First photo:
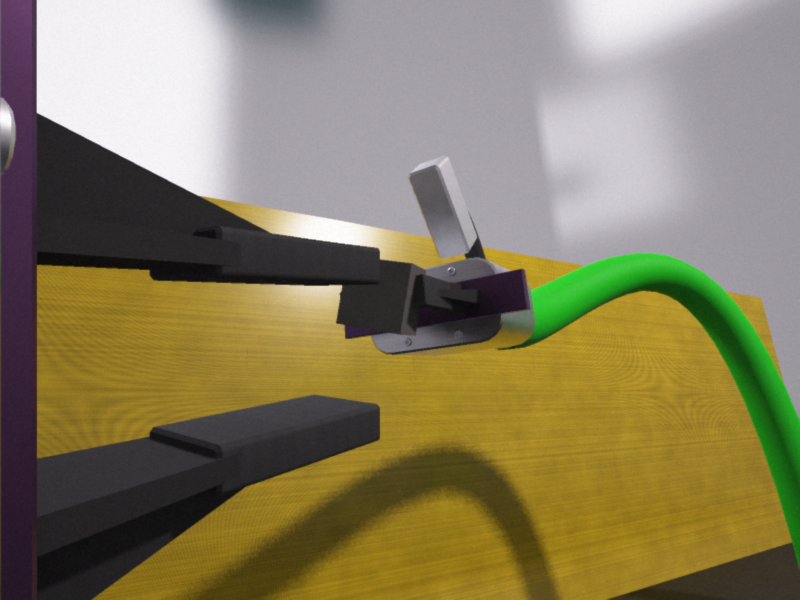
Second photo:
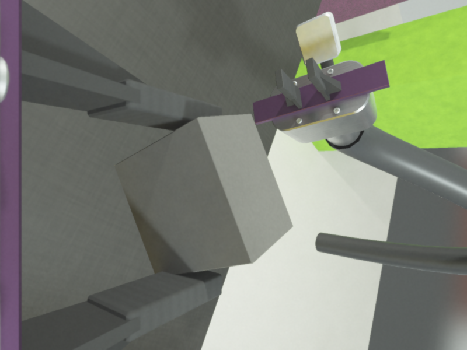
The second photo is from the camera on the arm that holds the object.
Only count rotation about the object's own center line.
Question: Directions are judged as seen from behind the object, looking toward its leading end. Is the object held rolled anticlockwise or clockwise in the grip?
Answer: Anticlockwise
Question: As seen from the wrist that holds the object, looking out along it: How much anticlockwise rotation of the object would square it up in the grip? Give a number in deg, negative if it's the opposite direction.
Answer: -17
